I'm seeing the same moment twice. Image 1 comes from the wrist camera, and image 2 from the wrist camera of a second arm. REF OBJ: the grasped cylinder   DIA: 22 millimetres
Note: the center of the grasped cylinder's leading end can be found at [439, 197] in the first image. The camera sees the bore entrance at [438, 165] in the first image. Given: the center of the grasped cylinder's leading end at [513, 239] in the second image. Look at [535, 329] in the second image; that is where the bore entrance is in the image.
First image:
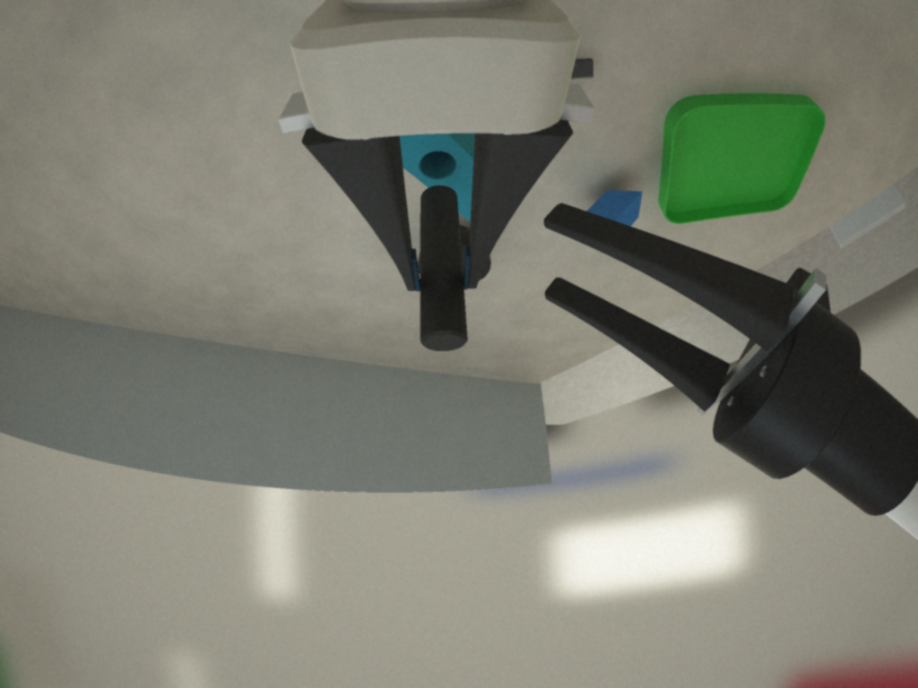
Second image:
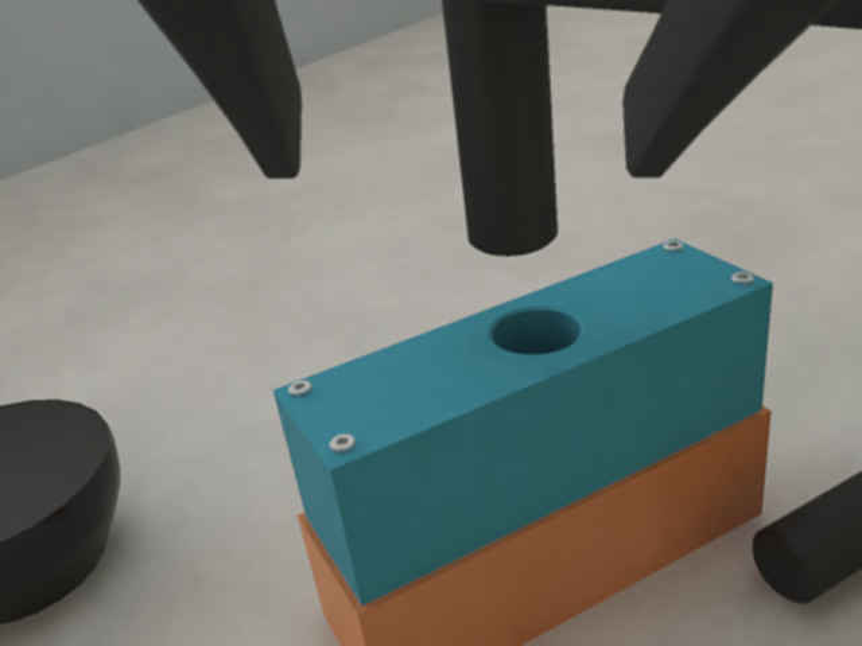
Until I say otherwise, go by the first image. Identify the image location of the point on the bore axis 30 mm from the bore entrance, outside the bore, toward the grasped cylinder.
[438, 197]
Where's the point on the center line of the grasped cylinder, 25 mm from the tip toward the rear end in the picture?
[439, 227]
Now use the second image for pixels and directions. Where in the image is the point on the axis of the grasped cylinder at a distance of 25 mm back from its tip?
[505, 139]
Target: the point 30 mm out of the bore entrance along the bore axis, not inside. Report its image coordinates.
[528, 222]
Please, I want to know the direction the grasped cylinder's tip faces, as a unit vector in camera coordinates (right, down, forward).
[0.12, 0.86, 0.50]
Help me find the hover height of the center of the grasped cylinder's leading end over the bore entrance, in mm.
25.8
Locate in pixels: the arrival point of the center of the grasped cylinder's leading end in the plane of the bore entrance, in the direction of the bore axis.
[520, 329]
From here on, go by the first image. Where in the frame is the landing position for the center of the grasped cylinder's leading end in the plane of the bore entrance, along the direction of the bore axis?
[438, 170]
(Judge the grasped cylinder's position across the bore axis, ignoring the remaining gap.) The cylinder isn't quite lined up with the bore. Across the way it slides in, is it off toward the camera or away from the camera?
away
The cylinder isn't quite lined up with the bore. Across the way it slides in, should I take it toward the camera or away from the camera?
toward
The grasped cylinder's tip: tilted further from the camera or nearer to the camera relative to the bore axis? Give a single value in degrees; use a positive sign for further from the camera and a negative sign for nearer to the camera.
0
